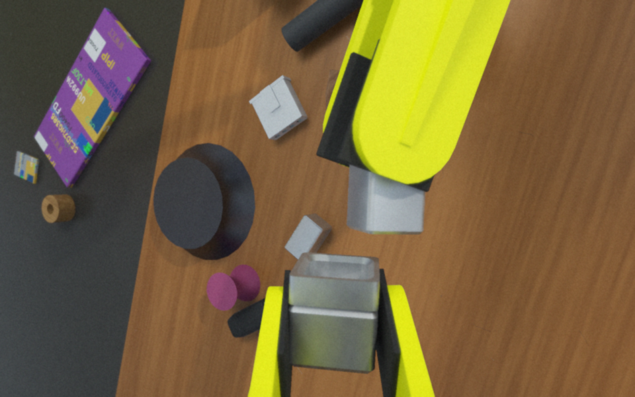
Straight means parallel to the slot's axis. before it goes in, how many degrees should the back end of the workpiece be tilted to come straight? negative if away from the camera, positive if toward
+7°

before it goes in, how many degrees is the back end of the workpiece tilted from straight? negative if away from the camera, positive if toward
-7°

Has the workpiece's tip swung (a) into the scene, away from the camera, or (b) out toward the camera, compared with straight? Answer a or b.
b

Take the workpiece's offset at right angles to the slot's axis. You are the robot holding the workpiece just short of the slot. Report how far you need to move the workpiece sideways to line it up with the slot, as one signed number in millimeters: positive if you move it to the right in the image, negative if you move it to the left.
-11.3 mm
